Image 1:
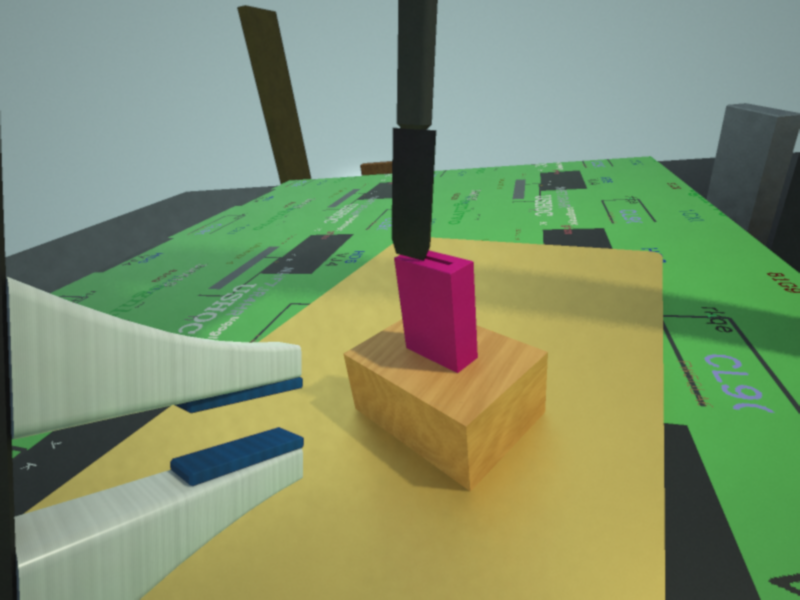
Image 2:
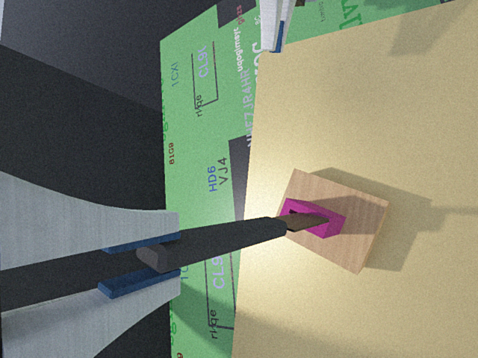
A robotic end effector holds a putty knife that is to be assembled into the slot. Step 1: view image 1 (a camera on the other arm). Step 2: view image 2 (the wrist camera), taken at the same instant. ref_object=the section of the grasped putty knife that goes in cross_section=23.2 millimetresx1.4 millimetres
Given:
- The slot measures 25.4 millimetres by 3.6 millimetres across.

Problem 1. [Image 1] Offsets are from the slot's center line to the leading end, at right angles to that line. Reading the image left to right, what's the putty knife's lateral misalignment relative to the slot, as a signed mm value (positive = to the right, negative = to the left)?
-11.2 mm
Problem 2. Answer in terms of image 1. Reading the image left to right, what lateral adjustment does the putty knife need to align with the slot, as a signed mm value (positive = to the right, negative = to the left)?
+11.2 mm
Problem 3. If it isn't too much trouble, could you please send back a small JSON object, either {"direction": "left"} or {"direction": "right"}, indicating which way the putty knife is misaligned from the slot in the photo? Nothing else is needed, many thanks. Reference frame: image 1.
{"direction": "left"}
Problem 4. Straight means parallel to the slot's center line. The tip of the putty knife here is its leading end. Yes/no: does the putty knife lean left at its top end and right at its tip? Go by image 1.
no
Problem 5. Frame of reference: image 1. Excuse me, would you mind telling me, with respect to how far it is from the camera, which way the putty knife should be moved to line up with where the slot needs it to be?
Nearer the camera
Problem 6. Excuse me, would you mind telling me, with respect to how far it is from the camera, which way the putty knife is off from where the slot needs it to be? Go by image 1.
Too far from the camera
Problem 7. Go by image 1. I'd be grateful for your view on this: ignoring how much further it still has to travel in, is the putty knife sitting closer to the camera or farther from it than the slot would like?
farther
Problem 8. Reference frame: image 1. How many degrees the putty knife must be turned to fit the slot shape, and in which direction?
10.5° clockwise
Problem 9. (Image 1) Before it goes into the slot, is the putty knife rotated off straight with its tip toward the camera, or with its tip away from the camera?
It's rotated with its tip toward the camera.
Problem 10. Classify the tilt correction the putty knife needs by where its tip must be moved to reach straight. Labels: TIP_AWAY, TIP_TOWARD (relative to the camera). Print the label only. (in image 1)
TIP_AWAY
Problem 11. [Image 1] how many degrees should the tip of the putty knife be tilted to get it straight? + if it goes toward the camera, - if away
-2.2°
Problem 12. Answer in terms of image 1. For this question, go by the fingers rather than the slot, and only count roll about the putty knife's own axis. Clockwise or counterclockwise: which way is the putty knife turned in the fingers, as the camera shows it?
clockwise
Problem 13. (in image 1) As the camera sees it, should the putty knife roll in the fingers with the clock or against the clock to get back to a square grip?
against the clock
